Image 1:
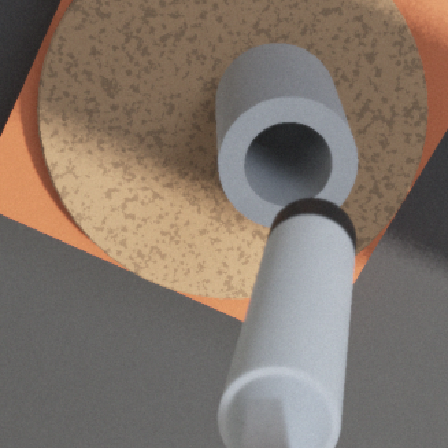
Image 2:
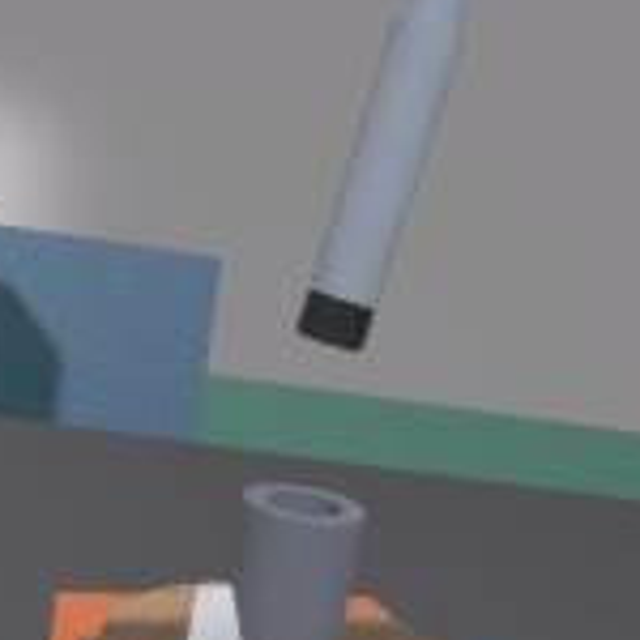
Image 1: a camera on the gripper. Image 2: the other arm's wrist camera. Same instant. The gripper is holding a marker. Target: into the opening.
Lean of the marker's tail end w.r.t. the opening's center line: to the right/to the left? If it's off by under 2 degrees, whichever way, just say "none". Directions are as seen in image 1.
Left

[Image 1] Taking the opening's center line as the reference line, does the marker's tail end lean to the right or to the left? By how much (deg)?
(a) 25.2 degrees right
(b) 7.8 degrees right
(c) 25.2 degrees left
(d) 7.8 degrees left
d

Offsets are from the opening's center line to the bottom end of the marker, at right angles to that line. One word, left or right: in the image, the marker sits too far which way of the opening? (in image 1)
right

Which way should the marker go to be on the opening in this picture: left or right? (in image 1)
left
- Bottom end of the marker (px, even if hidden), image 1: [312, 237]
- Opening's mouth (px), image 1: [288, 164]
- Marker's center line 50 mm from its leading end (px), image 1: [293, 340]
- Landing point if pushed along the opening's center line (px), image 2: [299, 504]
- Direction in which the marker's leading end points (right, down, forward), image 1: [0.10, -0.40, 0.91]
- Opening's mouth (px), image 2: [304, 503]
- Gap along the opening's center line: 43.8 mm

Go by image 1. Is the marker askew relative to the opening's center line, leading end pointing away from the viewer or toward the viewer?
Away

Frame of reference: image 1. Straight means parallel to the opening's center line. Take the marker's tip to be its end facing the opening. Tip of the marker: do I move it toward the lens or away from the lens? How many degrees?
Toward the lens, 4.9°
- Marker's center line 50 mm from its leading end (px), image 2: [391, 146]
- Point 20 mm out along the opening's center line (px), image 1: [294, 195]
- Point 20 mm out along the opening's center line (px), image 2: [317, 431]
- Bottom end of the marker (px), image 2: [328, 342]
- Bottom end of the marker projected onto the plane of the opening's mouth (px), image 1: [297, 164]

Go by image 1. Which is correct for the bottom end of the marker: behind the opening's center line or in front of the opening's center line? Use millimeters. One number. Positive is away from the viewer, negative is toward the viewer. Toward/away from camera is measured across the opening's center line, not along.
0.5

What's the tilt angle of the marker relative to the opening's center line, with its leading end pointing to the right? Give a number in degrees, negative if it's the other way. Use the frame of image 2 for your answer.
-7.8

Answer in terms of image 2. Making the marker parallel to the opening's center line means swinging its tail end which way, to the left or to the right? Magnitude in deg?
Left, 7.8 degrees
